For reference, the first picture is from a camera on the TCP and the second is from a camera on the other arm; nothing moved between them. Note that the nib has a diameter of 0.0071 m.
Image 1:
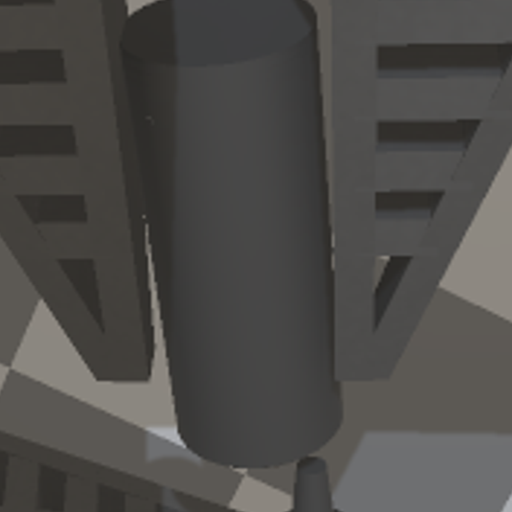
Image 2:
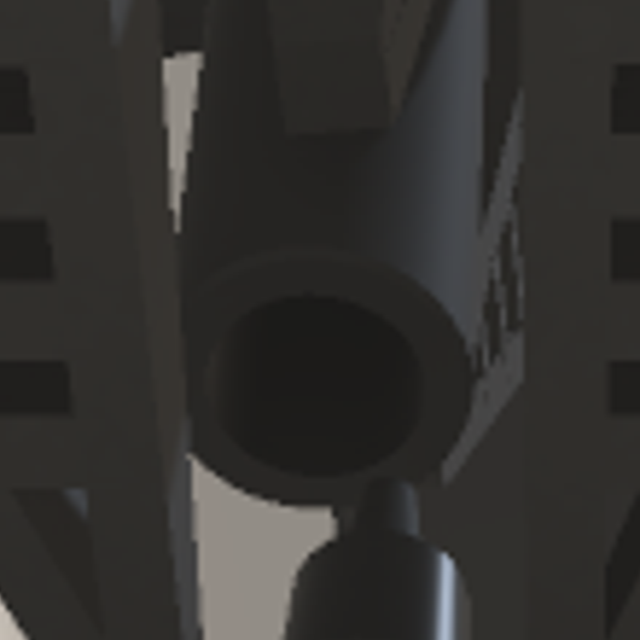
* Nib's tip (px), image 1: [311, 465]
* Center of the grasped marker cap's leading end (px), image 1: [260, 420]
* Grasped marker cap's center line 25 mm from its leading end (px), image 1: [223, 84]
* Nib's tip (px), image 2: [387, 499]
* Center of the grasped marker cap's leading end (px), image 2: [315, 388]
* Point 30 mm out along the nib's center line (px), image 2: [421, 97]
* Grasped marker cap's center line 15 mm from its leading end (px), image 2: [335, 162]
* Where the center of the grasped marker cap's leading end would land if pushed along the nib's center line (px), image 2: [311, 422]
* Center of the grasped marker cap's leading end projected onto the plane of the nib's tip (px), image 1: [261, 445]

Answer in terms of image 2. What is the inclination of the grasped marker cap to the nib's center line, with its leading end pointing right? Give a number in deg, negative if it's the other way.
+1

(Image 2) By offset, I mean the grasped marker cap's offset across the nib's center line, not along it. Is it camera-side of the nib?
Yes.

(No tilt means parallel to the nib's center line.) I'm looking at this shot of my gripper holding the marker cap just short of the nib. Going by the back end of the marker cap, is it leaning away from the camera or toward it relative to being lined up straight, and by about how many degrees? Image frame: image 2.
Toward the camera, 3°

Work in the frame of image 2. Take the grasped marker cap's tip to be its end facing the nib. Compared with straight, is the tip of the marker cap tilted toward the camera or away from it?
The tip is tilted 3° away from the camera.

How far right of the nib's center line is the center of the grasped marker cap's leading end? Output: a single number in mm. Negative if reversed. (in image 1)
-4
